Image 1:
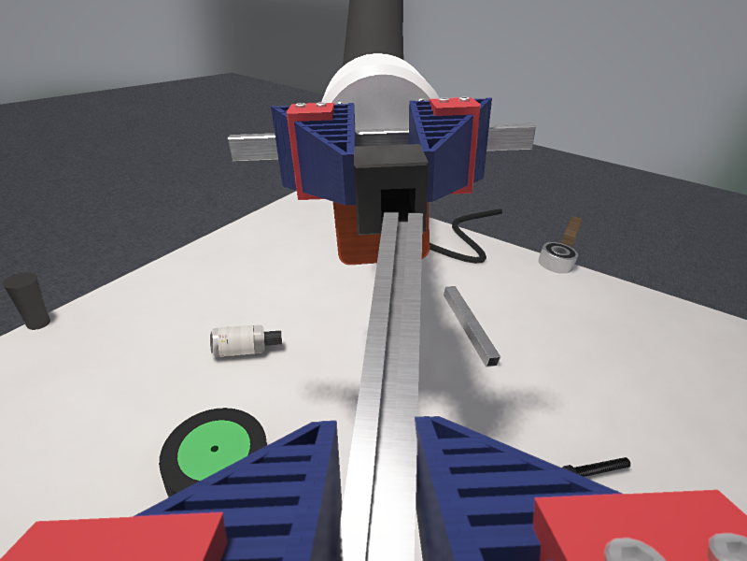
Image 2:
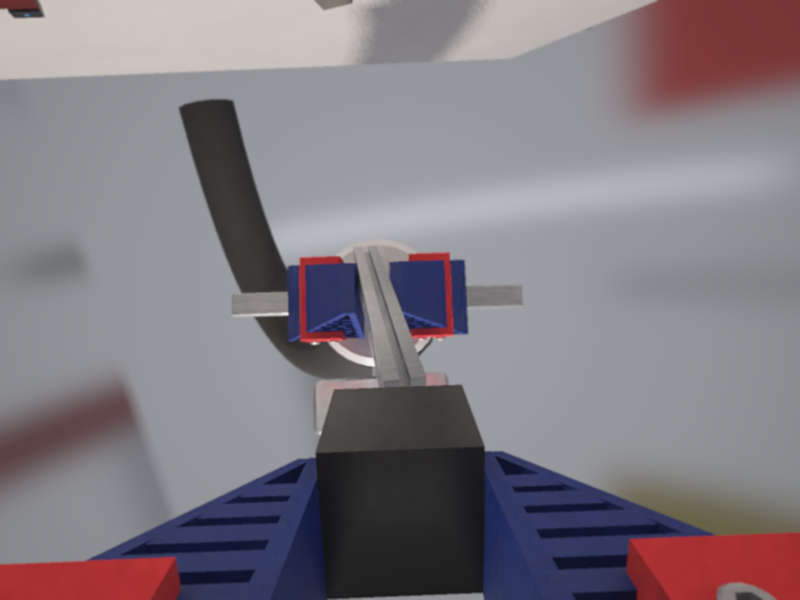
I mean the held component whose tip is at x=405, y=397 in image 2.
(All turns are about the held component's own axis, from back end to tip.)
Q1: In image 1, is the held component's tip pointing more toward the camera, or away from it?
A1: away
